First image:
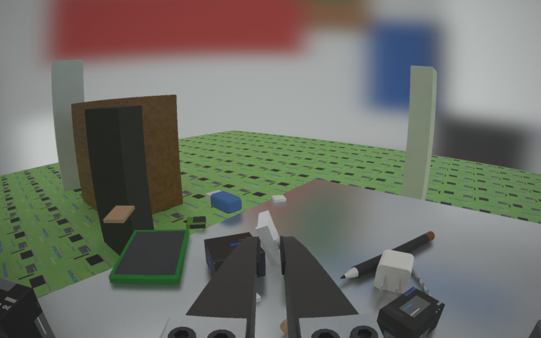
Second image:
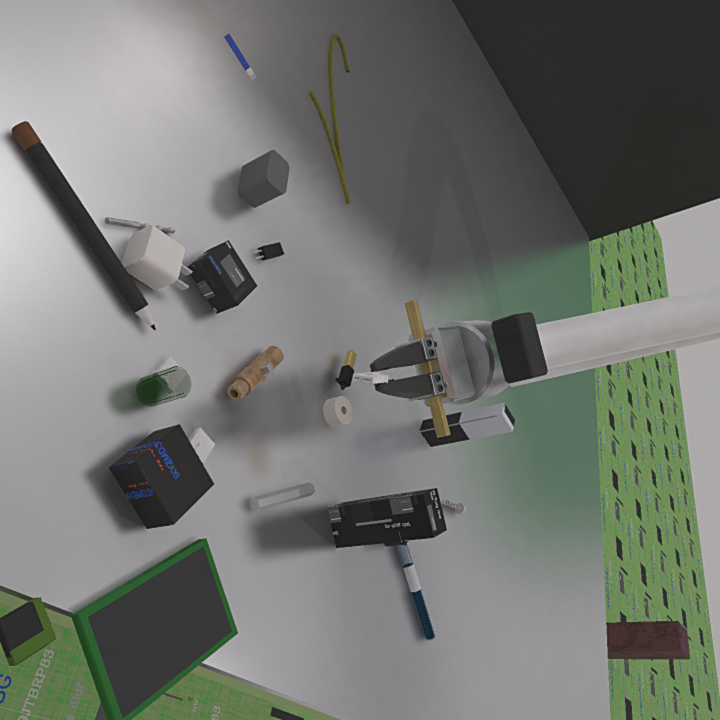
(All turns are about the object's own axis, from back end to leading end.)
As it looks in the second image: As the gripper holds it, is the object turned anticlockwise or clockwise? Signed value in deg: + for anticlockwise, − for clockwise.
-20
